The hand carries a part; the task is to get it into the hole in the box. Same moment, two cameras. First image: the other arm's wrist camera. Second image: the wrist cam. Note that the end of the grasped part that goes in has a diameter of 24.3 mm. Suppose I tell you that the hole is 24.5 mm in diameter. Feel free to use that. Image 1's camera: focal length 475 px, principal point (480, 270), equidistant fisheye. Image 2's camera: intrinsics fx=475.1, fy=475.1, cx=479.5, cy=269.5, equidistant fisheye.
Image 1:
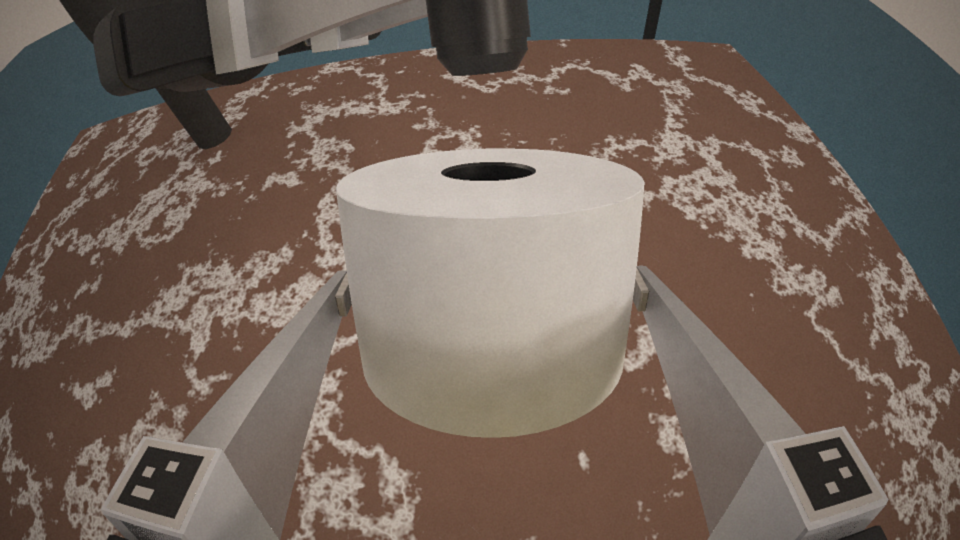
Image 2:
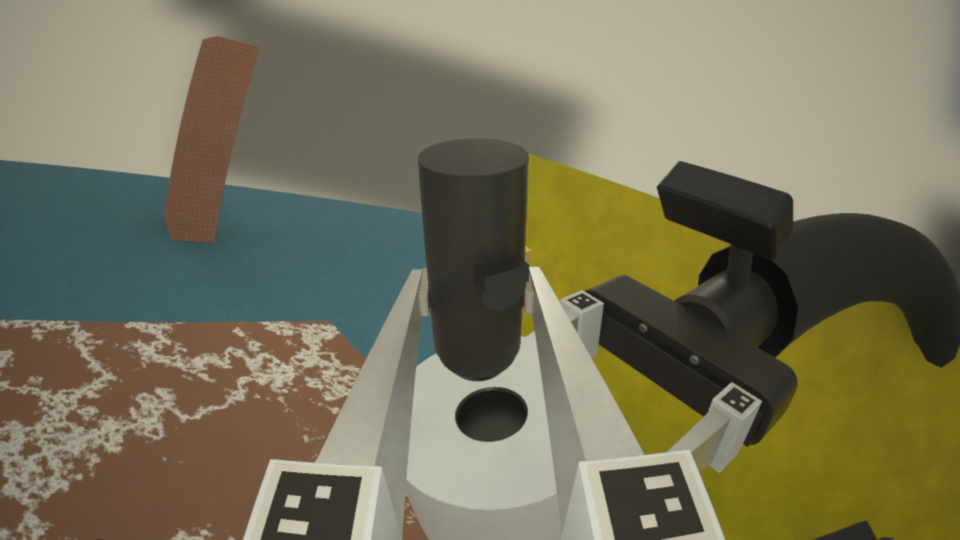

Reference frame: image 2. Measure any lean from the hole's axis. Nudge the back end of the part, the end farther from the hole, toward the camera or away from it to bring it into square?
Away from it
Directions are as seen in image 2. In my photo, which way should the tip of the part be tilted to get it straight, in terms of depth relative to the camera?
Toward the camera
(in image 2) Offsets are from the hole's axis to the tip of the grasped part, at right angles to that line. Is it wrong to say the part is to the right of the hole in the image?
Yes
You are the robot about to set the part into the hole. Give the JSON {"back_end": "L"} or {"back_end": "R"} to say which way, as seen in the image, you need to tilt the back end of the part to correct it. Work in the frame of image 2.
{"back_end": "L"}
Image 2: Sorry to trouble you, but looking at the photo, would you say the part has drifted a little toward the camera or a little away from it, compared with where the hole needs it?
toward
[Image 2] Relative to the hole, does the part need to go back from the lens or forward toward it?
Back from the lens, 1.4 mm.
